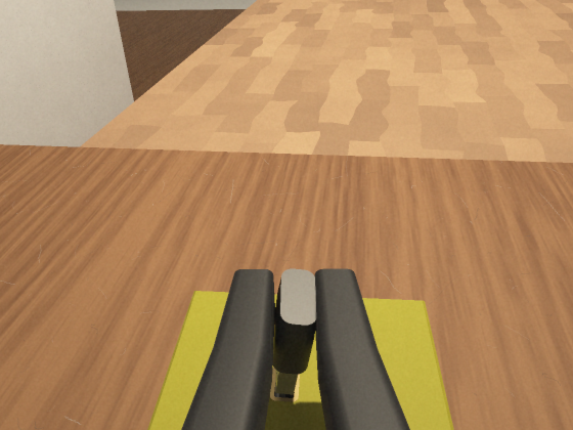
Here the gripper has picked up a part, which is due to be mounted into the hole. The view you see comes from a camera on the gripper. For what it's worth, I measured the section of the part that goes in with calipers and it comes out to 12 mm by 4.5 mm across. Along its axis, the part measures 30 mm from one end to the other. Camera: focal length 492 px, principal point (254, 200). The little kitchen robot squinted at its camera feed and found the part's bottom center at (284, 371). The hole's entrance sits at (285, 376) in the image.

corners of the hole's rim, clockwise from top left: (278, 356), (296, 357), (294, 398), (273, 397)
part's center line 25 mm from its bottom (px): (296, 309)
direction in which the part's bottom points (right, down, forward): [-0.05, 0.75, 0.65]
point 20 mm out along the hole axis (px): (283, 319)
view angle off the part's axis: 31 degrees
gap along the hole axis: 3.4 mm
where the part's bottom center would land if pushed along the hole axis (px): (285, 380)
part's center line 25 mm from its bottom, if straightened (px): (281, 295)

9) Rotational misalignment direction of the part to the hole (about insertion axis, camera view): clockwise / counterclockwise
counterclockwise

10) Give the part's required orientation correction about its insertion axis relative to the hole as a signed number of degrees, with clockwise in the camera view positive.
4°

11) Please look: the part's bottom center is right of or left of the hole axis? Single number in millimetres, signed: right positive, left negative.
-0.2

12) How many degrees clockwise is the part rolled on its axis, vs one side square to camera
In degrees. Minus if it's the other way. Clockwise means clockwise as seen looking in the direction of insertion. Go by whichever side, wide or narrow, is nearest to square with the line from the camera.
-8

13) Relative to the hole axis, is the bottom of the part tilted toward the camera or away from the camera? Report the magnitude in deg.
away, 9 degrees

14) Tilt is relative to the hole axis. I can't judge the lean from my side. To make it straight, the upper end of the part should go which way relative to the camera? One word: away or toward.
away

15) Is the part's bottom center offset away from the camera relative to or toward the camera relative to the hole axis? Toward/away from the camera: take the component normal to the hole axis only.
toward

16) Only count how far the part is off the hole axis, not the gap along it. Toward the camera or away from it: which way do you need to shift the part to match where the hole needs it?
Away

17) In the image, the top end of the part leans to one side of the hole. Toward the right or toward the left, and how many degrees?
Toward the right, 7°

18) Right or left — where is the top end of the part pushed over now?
It is pushed over to the right.
